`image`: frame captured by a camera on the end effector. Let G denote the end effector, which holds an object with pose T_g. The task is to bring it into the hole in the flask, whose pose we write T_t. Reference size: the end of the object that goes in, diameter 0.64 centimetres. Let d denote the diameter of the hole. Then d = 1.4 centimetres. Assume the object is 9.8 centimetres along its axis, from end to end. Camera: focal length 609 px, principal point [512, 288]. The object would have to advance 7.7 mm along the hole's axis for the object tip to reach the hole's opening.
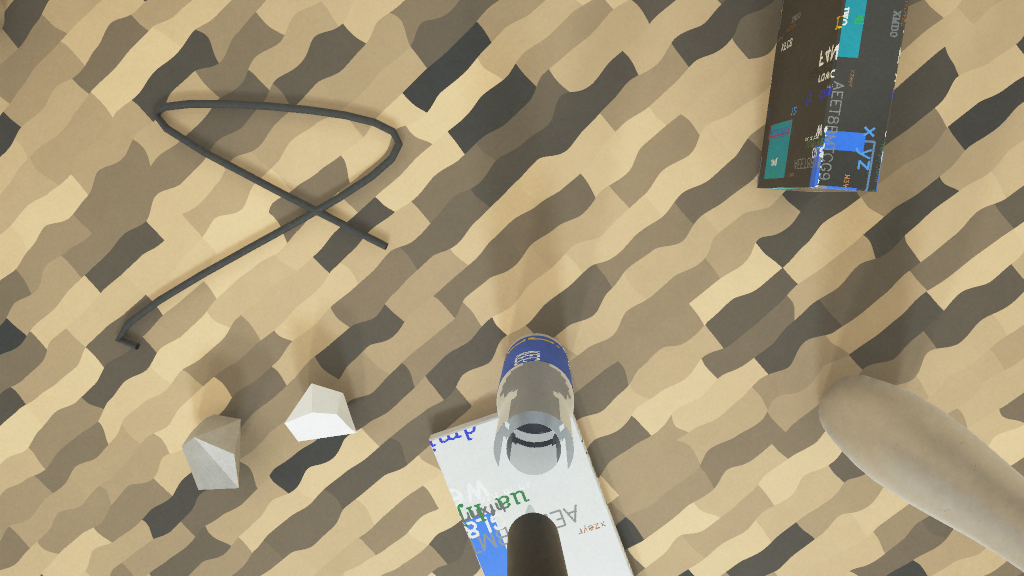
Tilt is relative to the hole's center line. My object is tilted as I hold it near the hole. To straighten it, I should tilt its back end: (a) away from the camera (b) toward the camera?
a

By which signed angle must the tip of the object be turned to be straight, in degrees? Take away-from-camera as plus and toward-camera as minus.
-11°

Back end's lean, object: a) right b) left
a

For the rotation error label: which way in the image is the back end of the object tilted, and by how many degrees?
Right, 3°

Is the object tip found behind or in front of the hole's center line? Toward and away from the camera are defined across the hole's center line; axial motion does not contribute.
behind

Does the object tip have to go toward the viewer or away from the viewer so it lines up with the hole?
toward

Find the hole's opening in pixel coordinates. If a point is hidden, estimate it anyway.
[533, 449]

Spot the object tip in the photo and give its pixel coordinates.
[529, 506]

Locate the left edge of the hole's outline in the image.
[506, 448]

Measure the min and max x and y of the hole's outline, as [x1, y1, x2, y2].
[506, 423, 560, 475]

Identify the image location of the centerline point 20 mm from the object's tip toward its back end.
[533, 537]

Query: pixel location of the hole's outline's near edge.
[534, 423]

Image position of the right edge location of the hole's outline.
[561, 450]

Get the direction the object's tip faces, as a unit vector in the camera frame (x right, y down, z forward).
[-0.01, 0.03, 1.00]

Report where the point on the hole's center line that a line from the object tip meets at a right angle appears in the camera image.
[533, 462]

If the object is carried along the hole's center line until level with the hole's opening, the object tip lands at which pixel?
[530, 491]

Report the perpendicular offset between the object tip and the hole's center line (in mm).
11.5 mm
